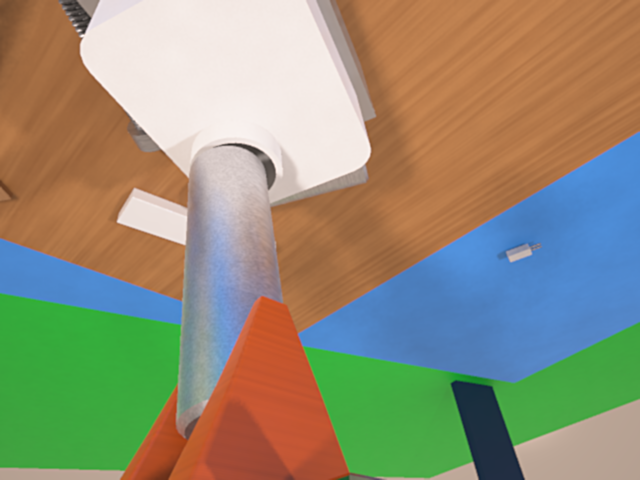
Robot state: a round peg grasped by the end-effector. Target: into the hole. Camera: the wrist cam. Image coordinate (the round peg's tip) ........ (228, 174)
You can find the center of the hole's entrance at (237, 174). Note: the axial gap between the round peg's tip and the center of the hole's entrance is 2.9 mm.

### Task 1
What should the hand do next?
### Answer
Tilt the round peg's rear end 3° left and 5° to the far side, pivoting on its tip. Shift the round peg 0.0036 m right and 0.0021 m to the far side. Then guide it straight in.
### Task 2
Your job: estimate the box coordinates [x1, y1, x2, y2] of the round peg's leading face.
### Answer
[194, 147, 260, 199]
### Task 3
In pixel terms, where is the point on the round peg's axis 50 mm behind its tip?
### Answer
(231, 265)
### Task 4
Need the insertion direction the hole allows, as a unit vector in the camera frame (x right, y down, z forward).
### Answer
[-0.10, -0.77, 0.63]
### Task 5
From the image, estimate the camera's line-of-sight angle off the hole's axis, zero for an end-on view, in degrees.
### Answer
42°
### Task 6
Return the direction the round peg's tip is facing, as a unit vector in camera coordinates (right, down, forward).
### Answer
[-0.16, -0.71, 0.68]
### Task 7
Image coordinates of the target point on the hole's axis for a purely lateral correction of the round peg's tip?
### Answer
(236, 178)
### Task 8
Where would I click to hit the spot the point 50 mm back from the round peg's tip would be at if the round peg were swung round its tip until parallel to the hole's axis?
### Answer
(224, 273)
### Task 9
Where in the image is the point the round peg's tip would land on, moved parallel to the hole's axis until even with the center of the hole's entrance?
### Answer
(228, 169)
